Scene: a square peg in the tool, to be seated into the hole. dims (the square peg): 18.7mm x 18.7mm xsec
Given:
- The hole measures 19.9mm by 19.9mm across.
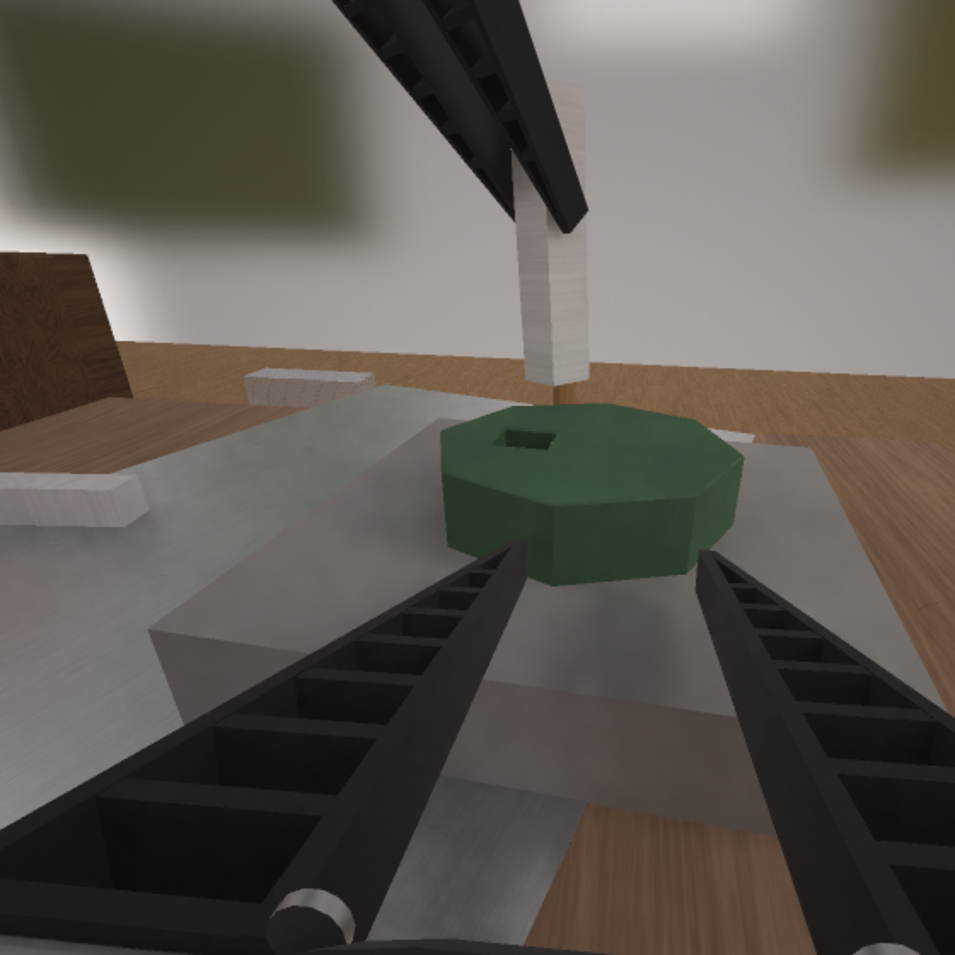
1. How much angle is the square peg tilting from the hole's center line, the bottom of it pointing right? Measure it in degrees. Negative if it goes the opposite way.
3
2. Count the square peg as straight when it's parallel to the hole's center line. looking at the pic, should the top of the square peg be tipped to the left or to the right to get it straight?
right
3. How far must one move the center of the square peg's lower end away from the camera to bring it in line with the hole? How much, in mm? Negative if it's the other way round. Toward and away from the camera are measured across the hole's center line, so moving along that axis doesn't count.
-40.9
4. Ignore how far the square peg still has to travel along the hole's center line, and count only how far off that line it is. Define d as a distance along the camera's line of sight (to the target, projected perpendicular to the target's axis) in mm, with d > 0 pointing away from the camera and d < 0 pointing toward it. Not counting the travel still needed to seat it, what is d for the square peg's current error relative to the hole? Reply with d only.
40.9
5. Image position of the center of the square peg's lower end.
(557, 379)
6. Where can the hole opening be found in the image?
(524, 437)
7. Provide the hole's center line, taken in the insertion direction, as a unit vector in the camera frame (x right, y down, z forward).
[-0.02, 0.89, 0.46]
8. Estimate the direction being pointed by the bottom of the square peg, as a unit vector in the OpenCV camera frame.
[0.03, 0.90, 0.43]
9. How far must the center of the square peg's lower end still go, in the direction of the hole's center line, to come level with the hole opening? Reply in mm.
11.4 mm
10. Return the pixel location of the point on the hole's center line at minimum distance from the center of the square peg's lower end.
(524, 406)
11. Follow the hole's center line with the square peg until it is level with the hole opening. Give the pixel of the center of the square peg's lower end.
(557, 406)
